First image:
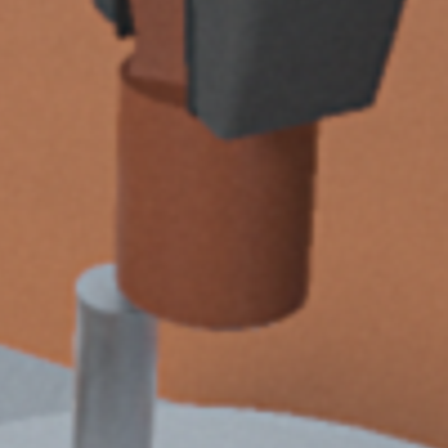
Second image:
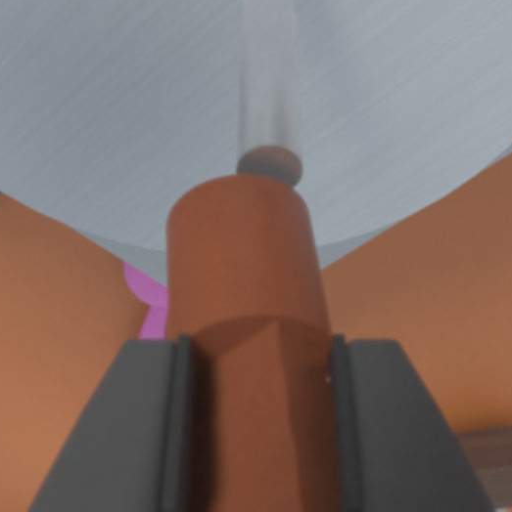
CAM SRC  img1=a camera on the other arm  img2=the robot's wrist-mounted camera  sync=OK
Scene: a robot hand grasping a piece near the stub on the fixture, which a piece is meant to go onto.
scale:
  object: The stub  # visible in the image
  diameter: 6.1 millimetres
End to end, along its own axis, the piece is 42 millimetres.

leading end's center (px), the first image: [210, 283]
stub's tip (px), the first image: [119, 288]
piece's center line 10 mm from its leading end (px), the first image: [216, 154]
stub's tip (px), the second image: [269, 171]
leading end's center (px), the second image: [238, 225]
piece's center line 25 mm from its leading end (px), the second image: [264, 466]
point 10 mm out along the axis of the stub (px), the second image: [270, 250]
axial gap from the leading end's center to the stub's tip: 1.2 mm
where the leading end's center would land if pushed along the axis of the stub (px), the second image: [238, 216]
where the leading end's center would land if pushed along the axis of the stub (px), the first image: [209, 297]
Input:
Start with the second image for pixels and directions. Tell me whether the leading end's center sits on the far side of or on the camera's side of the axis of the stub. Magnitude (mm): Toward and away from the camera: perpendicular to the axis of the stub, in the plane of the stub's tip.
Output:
far side, 5.8 mm
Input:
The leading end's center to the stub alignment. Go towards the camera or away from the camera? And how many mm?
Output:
towards, 5.8 mm
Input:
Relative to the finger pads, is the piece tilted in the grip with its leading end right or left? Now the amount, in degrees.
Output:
left, 5.6°
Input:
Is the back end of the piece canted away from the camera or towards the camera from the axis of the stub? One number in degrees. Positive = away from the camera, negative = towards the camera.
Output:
1.4
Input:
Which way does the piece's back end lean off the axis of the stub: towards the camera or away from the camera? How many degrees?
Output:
away, 1.4°
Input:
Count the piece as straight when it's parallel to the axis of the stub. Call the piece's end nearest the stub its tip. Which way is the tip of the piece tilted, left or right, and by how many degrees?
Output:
Left, 5.6 degrees
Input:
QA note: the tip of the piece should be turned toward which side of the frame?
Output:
Right
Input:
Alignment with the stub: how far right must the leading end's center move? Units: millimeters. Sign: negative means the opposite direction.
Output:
2.9
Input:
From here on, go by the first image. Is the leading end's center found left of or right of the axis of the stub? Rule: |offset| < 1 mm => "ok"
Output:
right
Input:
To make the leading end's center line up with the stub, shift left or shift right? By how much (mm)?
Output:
left, 6.5 mm
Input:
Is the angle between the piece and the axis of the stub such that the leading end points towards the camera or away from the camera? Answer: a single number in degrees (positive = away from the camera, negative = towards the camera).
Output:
-5.6
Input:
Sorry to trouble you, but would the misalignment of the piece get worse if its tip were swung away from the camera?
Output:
No
